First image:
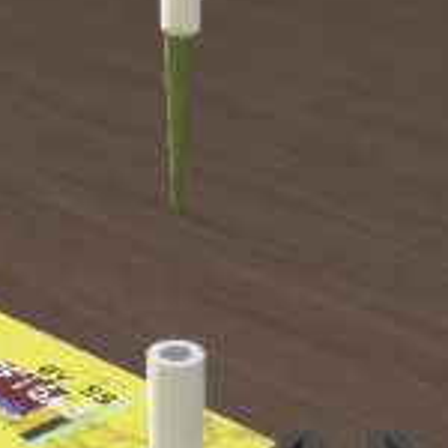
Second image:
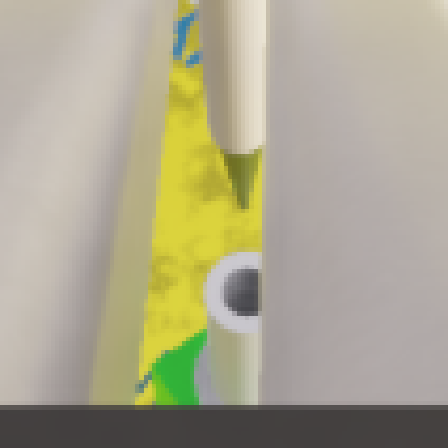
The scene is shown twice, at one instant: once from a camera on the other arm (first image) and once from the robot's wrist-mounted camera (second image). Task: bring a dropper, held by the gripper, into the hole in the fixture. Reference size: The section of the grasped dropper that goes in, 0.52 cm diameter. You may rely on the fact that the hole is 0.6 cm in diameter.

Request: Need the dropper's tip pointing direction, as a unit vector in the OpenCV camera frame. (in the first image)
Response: [-0.07, 0.89, 0.45]
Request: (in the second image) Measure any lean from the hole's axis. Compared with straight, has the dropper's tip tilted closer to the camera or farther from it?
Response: Farther from the camera.
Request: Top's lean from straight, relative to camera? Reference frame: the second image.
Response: 8° toward the camera.
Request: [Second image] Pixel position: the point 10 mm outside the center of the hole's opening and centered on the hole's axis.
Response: (245, 259)
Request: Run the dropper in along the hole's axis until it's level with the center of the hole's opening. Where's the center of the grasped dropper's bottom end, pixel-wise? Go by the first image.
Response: (176, 353)
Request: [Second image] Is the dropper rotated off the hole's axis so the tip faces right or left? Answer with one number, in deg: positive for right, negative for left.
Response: 0
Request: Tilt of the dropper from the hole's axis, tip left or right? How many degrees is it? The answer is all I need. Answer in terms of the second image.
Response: 0 deg
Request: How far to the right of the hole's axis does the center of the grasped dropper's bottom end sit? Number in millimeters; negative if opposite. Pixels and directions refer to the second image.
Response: 0.0
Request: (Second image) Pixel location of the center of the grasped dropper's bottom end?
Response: (244, 205)
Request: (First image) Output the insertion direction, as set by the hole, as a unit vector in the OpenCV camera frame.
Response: [-0.06, 0.82, 0.57]
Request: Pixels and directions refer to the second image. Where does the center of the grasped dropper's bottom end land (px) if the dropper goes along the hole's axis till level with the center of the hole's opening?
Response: (246, 291)
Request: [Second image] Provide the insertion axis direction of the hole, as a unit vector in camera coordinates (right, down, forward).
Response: [0.00, 0.52, 0.86]
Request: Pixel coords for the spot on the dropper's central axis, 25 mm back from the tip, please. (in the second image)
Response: (240, 136)
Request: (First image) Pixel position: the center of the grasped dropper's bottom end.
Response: (176, 216)
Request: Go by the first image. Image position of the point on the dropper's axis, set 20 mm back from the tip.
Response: (179, 89)
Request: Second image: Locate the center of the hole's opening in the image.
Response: (246, 291)
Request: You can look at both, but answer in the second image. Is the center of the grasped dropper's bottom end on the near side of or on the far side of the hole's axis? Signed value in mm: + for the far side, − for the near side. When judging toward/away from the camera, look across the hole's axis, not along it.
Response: 0.1
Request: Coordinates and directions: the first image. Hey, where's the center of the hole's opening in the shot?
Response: (176, 353)
